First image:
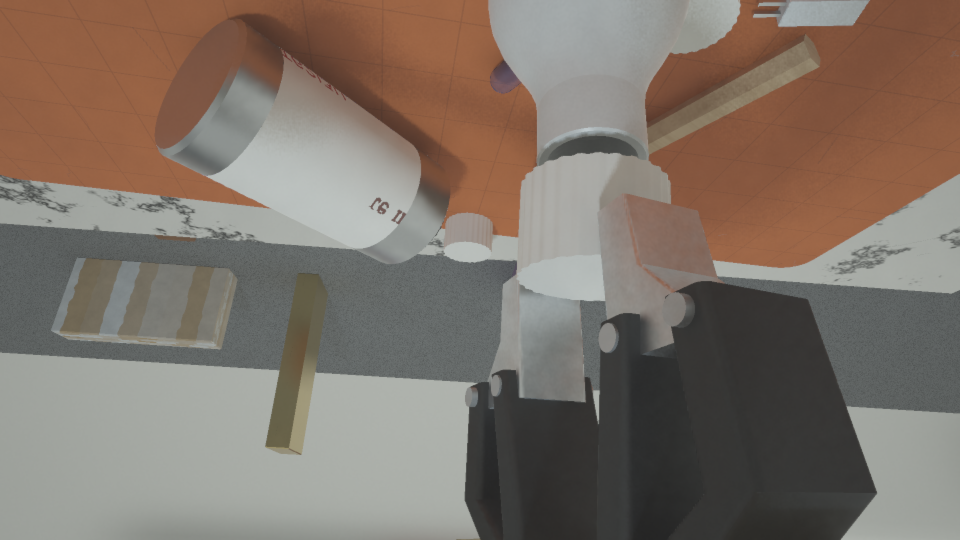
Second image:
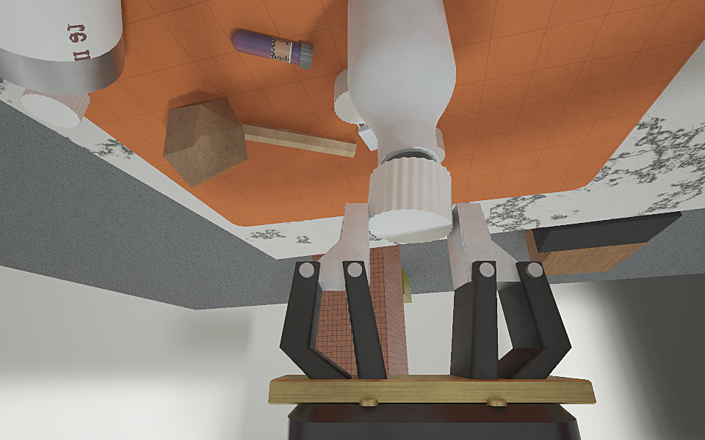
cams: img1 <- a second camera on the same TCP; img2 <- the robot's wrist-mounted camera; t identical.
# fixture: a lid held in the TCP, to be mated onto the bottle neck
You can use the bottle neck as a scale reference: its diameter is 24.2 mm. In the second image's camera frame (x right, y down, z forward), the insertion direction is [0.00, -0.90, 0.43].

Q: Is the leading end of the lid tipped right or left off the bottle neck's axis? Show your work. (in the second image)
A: Leading end at [409, 180]
20 mm back along its center line: [408, 226]
If it were straight, that would be at [413, 226]
The difference has a component of 5.3 px left
At about 2.75 px/mm, that's 5.3 / 2.75 = 1.9 mm
Its rear end leans asin(1.9 / 20) = 5° that way, so its leading end points right
Answer: right

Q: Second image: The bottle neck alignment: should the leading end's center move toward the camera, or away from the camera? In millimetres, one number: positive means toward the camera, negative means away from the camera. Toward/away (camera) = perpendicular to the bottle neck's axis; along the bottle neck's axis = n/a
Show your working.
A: The second image: leading end at [409, 180], bottle neck at [408, 166]
The first image: leading end at [593, 189], bottle neck at [591, 163]
Let g be the gap along the axis, d the offset away from the second image's camera, and s the offset to the right in the second image
s ≈ -0.1 mm
In the second image it looks 5.5 mm out along the axis: 0.82 g + 0.57 d = 5.5
In the first image it looks 0.2 mm across the axis (right is positive): 0.93 d + 0.38 s = 0.2
Solving: g = 6.5 mm, d = 0.3 mm
Answer: +0.3

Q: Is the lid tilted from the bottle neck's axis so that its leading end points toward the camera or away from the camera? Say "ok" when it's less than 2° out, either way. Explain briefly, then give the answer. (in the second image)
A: If it were straight, the lid would be seen about 58° from end-on
It's seen about 58° from end-on
Its rear end leans 58 - 58 = 0°
Answer: ok

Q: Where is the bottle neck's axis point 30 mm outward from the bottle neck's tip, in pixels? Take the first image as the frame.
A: [596, 290]

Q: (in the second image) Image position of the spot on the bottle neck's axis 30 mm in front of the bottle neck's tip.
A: [414, 234]

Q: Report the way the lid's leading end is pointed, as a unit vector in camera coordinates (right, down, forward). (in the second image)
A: [0.10, -0.91, 0.41]

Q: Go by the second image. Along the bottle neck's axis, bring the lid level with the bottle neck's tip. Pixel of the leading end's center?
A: [408, 166]

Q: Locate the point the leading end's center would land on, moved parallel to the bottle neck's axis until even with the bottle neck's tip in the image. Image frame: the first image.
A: [592, 163]

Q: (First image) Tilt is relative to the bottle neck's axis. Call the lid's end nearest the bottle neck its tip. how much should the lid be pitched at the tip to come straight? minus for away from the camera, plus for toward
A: -5°
